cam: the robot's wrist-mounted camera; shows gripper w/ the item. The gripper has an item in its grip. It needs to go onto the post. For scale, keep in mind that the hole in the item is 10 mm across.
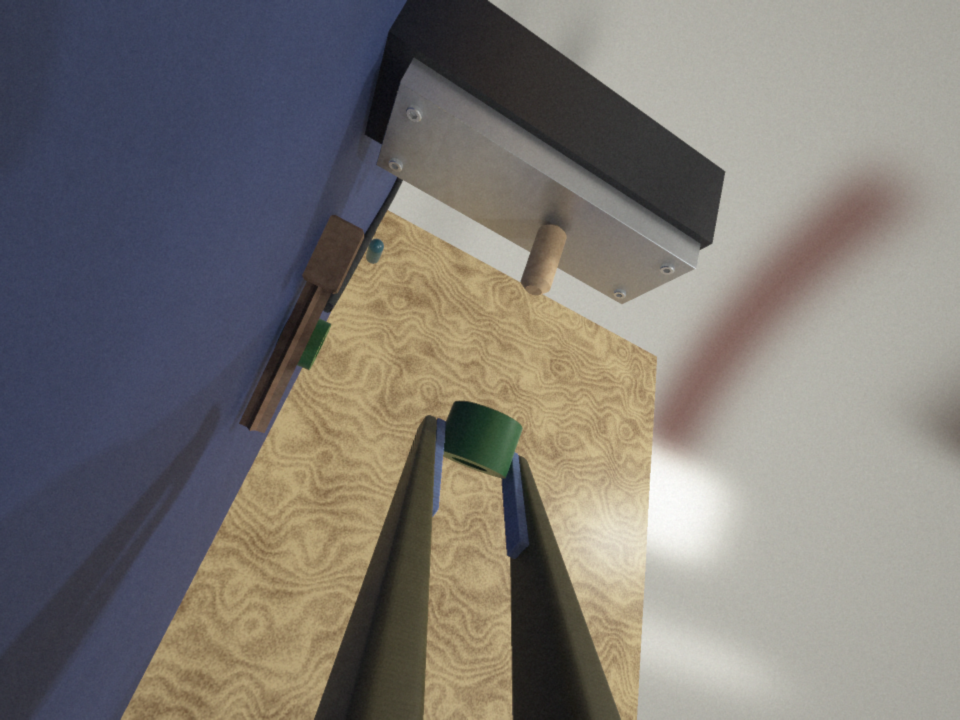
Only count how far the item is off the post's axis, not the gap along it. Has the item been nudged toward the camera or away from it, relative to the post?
Away from it

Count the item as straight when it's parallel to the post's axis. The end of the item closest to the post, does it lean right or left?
It leans right.

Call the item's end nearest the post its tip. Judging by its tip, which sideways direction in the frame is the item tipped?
Right

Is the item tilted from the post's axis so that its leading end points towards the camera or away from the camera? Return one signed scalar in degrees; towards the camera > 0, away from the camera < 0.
2

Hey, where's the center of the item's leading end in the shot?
(487, 415)

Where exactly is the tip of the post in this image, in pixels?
(533, 290)

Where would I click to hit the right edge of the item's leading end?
(522, 428)

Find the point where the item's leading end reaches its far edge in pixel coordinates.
(485, 422)

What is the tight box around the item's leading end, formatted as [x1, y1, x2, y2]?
[453, 399, 522, 429]

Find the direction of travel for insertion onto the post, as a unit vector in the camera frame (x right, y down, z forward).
[0.32, -0.89, 0.34]

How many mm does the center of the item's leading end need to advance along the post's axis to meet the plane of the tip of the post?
37.7 mm

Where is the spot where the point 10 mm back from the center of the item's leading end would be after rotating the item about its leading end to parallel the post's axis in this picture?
(476, 450)

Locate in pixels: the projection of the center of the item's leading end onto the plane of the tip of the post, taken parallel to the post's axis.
(527, 296)
